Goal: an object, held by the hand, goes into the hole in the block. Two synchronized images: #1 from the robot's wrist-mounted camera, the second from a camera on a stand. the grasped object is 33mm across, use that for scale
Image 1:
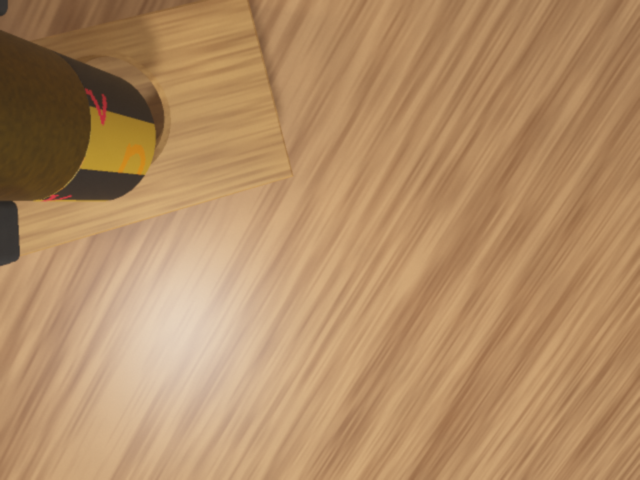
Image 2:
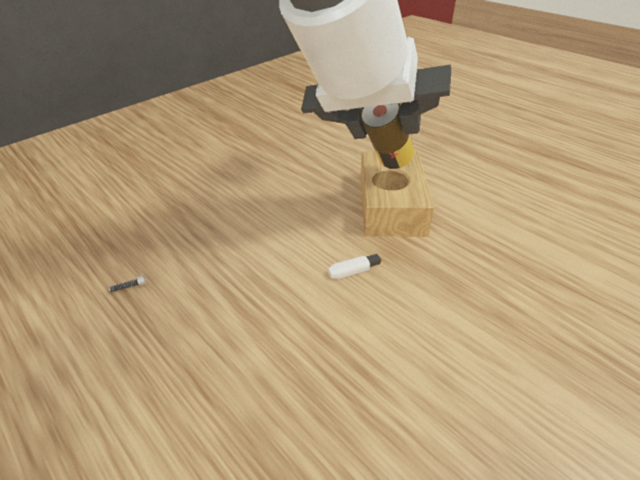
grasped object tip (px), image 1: (99, 138)
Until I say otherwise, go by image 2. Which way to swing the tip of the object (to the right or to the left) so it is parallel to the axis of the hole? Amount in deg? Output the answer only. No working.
left, 16.2°
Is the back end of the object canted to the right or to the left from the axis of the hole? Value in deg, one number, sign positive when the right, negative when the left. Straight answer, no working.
-16.2
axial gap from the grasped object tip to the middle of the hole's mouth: 27 mm
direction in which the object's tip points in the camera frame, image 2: [0.36, 0.40, 0.84]
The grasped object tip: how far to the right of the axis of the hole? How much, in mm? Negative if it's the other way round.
3
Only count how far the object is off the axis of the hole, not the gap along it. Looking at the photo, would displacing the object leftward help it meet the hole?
Yes
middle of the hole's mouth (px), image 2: (390, 178)
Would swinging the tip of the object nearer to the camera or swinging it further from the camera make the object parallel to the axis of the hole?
nearer
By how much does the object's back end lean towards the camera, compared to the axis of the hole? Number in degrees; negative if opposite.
26.3
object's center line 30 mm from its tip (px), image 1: (6, 120)
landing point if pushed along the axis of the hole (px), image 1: (111, 126)
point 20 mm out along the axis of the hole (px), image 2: (392, 160)
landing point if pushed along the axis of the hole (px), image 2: (393, 178)
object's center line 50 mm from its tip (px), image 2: (383, 119)
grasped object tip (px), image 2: (396, 154)
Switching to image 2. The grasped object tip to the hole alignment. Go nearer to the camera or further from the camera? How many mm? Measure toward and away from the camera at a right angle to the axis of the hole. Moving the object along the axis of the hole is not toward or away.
nearer, 1 mm
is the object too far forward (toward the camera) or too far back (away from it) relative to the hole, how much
too far back, 1 mm
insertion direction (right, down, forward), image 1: [-0.24, -0.32, 0.92]
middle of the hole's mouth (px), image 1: (104, 116)
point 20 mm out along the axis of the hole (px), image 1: (94, 123)
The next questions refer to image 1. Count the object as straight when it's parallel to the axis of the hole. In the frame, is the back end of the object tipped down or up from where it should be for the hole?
up
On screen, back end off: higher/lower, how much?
Higher, 14.3°
